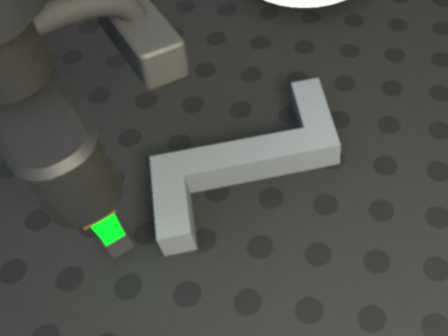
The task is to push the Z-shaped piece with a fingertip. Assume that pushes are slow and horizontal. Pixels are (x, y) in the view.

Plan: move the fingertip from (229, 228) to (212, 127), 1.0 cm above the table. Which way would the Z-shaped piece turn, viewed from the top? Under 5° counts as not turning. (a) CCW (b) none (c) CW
c
